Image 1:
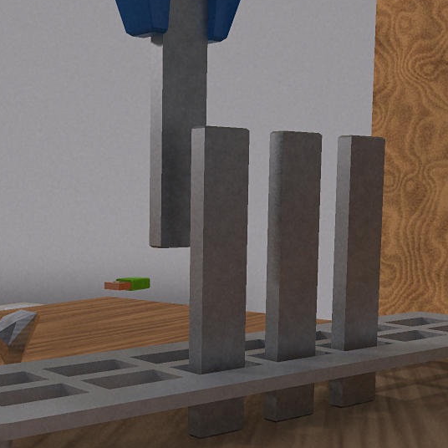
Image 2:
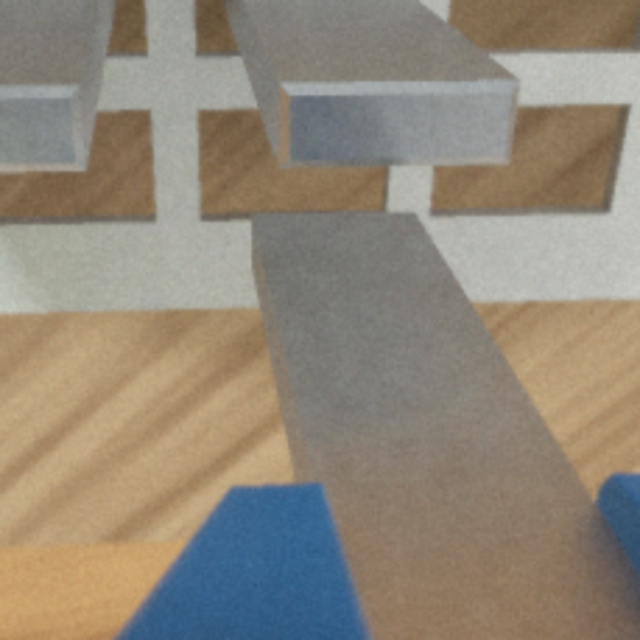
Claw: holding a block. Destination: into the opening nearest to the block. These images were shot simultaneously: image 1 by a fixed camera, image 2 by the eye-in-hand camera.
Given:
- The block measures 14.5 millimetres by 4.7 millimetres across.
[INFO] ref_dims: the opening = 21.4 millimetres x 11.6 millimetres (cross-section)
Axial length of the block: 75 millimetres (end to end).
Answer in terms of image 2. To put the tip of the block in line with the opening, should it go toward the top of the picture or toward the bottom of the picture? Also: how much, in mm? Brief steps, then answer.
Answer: Leading end at (331, 238), opening at (295, 165)
Gap along the axis ≈ 28.6 mm
Pushed straight in, it lands at (298, 156)
Its miss has a component of 9.1 px toward the top of the picture
Scale that way ≈ 9.71 px/mm
Offset = 9.1 / 9.71 = 0.9 mm
Answer: 0.9 mm down

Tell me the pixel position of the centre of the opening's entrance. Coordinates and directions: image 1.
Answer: (174, 355)

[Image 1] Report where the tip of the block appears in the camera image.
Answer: (177, 247)

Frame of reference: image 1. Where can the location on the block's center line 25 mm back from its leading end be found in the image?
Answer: (178, 148)

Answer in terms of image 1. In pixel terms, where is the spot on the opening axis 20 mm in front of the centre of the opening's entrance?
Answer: (175, 280)

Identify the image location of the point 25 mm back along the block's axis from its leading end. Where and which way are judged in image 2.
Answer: (374, 346)

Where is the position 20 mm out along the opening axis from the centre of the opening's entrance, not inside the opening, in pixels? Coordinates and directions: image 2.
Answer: (316, 220)

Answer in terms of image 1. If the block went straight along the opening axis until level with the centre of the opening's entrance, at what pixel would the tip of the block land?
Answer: (175, 356)

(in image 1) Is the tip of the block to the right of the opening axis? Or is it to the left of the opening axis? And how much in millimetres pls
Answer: 0.3 mm right
